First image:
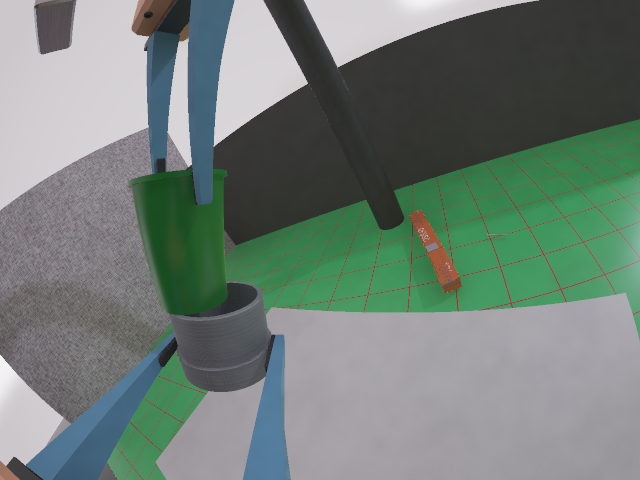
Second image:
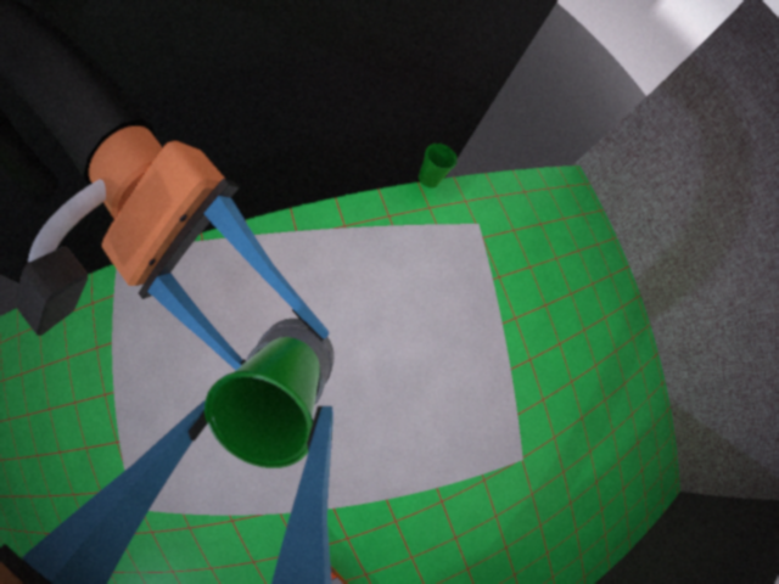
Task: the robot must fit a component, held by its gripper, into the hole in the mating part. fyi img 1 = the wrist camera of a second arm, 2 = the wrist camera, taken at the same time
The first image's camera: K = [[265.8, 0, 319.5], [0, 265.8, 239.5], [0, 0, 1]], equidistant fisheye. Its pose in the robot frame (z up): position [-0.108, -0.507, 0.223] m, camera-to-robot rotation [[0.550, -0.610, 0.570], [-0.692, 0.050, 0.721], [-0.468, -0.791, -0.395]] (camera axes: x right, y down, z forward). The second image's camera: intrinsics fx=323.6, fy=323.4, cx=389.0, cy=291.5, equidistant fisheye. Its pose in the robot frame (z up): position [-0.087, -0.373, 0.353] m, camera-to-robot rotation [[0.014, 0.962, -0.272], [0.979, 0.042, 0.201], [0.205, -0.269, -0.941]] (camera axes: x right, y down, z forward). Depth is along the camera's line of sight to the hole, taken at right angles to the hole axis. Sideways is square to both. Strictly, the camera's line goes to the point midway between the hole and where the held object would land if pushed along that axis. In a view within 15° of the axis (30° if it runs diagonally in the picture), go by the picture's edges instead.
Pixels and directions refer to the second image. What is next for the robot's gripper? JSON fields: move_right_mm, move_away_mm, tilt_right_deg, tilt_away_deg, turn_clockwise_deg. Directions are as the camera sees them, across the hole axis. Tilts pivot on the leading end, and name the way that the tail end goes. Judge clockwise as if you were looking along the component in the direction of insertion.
{"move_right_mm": 0.3, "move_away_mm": 9.5, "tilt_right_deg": 0, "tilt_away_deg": 0, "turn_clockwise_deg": 0}
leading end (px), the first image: (194, 299)
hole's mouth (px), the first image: (214, 297)
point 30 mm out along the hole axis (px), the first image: (204, 230)
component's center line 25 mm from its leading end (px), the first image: (184, 244)
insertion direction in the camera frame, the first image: [0.06, 0.98, 0.19]
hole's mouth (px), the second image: (282, 379)
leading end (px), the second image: (289, 365)
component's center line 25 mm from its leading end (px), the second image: (276, 388)
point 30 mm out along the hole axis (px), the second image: (266, 409)
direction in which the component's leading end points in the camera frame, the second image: [-0.05, -0.20, 0.98]
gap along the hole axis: 0 mm
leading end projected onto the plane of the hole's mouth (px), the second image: (289, 365)
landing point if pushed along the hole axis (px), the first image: (194, 300)
